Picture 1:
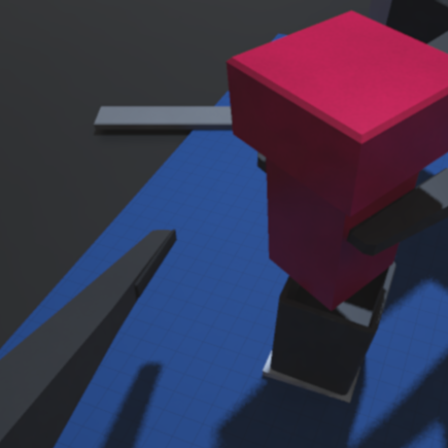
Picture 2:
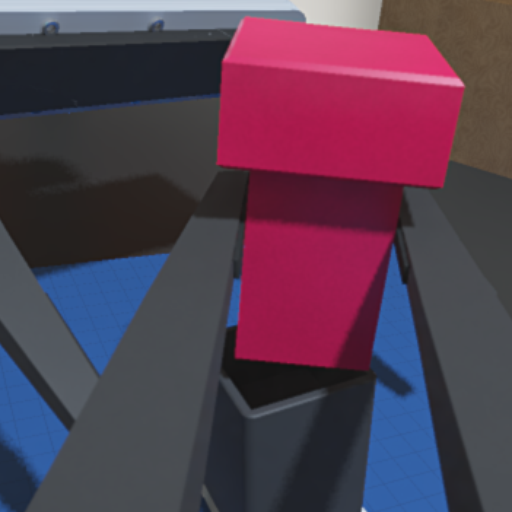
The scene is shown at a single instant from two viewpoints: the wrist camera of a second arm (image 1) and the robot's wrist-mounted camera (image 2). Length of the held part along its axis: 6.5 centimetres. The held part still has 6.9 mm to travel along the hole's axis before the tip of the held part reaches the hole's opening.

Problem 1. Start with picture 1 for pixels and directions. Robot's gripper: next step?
Tilt the held part's tail end 5 degrees right, pivoting on its tip. Twist it 28 degrees counterclockwise, as seen from its tail end. Move the held part 4.8 mm right and 1.0 mm toward the camera. Then guide it straight in.
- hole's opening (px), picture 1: [340, 280]
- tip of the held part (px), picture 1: [330, 261]
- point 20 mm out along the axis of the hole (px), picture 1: [352, 239]
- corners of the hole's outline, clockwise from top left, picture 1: [312, 237], [390, 263], [371, 327], [285, 297]
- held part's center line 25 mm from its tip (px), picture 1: [338, 203]
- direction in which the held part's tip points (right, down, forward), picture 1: [-0.03, 0.60, 0.80]
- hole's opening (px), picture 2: [282, 355]
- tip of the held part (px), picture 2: [302, 328]
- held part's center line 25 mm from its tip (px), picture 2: [314, 232]
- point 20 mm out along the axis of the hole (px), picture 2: [284, 284]
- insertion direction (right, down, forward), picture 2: [-0.01, 0.85, 0.52]
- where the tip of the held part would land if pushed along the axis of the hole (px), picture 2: [301, 352]
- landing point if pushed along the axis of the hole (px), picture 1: [327, 274]

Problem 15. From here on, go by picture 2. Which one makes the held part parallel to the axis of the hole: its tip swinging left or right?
right

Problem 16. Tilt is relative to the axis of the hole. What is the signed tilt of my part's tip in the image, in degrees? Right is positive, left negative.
-4°

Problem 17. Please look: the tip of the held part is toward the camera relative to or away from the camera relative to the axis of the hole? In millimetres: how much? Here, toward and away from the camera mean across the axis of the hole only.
1.7 mm away

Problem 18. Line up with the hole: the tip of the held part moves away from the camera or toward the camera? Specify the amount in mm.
1.7 mm toward
